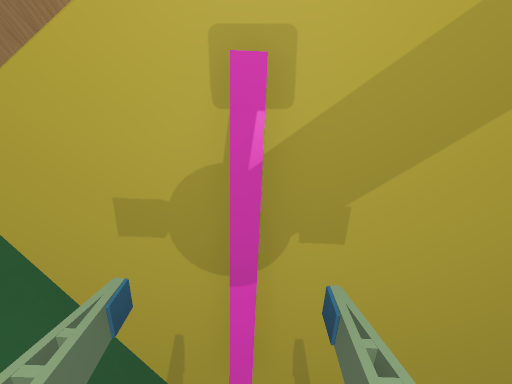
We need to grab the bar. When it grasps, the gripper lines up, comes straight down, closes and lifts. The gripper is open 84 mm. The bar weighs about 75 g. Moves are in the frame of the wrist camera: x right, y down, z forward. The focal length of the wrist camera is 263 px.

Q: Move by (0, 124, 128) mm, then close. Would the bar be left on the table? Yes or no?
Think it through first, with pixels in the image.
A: Open fingertips: (197, 374) and (288, 377)
Their height above the table: 11 mm
Way in: clear.
The fingers overlap it by 3 mm from their tips.
Width at the pads: 20 mm
Once gripped, the pads press on it head-on.
Weight: about 75 g
Center of mass: (244, 255), 128 mm horizontally from the middle of where it's gripped
The pads can hold that.
Answer: No

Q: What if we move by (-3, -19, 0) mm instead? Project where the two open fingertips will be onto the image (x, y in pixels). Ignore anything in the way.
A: (124, 248) and (317, 255)

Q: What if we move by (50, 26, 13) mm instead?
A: (247, 337) and (421, 343)

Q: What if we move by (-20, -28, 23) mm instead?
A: (115, 222) and (275, 228)

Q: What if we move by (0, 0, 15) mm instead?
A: (145, 280) and (315, 287)

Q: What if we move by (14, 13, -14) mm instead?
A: (150, 340) and (371, 348)

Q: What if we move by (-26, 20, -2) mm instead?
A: (67, 340) and (263, 347)
